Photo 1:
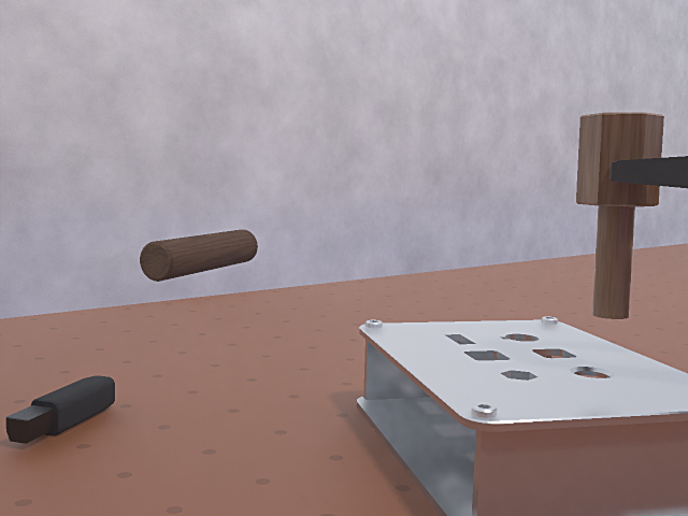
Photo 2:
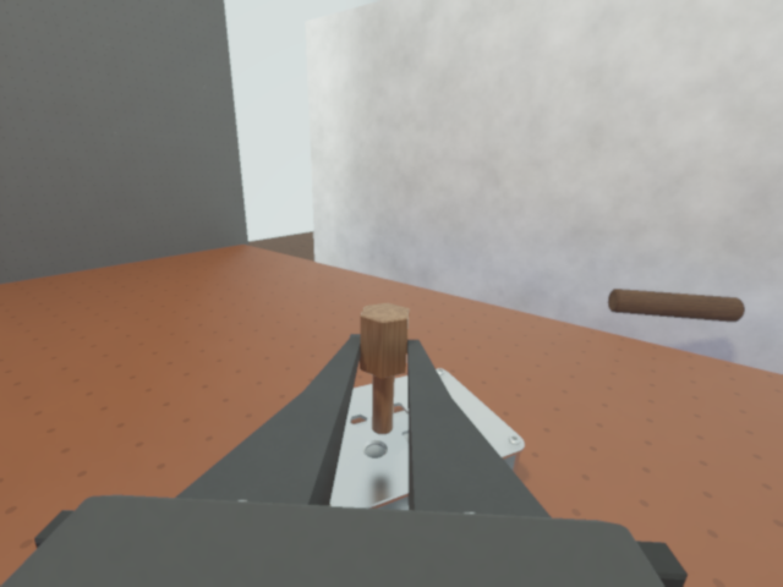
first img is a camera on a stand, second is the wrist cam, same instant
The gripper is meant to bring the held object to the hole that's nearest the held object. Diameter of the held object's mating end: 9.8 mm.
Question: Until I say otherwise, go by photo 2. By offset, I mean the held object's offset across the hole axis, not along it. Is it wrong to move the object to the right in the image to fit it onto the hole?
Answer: Yes
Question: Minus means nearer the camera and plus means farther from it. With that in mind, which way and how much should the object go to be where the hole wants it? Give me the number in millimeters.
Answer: +4.3 mm
